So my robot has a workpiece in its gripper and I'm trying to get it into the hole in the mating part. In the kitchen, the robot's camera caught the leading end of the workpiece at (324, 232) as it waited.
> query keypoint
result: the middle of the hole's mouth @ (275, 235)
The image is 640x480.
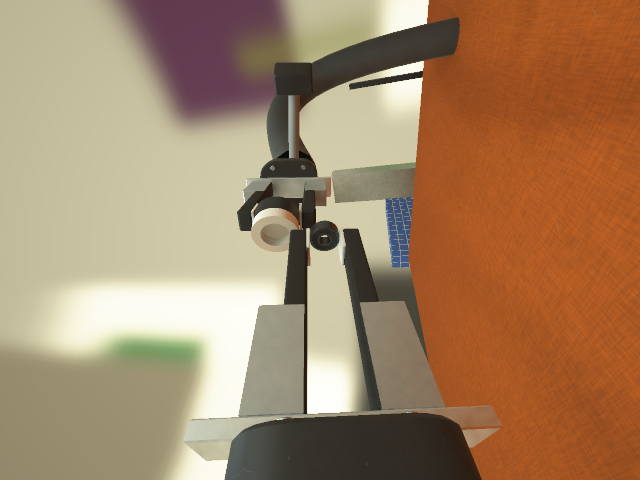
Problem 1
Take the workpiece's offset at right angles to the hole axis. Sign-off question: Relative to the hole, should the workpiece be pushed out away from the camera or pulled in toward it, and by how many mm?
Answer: Out away from the camera, 3.0 mm
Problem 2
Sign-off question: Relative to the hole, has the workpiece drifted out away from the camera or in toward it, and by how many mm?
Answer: In toward the camera, 3.0 mm
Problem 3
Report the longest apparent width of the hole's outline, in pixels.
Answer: 30 px
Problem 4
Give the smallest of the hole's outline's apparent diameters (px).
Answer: 22 px
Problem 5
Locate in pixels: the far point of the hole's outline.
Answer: (276, 245)
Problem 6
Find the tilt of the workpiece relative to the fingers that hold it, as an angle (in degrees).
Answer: 0 deg
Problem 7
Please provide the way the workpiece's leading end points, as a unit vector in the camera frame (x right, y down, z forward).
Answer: [-0.04, -0.62, 0.78]
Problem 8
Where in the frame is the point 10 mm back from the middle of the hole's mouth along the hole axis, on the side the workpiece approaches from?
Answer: (274, 245)
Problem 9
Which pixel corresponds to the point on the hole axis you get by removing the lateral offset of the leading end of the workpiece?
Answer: (275, 236)
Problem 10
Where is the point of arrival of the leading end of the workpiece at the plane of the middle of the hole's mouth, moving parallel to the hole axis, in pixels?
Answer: (324, 231)
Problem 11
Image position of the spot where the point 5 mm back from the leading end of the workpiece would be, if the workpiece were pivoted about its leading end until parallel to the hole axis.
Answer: (324, 237)
